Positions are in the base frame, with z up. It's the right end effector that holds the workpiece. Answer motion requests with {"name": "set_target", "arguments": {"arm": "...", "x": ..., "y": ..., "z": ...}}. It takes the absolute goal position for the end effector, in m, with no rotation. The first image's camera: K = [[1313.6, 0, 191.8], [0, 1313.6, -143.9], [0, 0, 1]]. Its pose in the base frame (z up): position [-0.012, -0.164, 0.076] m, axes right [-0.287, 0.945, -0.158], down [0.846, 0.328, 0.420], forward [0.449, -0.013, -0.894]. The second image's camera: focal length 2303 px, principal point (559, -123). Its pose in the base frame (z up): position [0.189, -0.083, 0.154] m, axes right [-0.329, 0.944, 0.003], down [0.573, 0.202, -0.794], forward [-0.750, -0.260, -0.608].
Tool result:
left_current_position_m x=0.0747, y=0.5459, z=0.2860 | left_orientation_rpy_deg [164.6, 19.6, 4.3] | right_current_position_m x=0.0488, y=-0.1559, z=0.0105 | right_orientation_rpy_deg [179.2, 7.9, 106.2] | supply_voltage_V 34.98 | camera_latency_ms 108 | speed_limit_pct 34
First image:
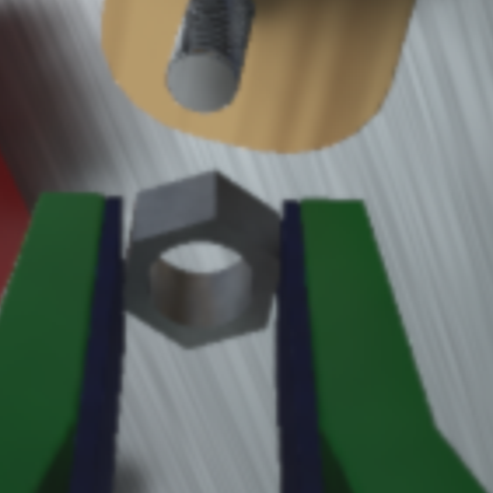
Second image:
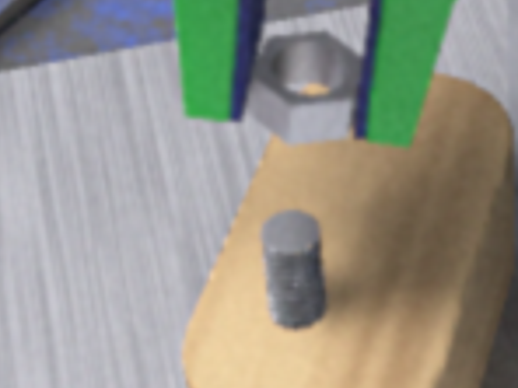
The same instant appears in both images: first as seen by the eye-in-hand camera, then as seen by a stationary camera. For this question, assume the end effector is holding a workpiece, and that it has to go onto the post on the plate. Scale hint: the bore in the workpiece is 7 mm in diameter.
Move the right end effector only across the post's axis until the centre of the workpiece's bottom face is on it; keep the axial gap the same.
{"name": "set_target", "arguments": {"arm": "right", "x": 0.0493, "y": -0.1584, "z": 0.0105}}
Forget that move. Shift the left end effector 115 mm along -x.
{"name": "set_target", "arguments": {"arm": "left", "x": -0.0403, "y": 0.5459, "z": 0.2860}}
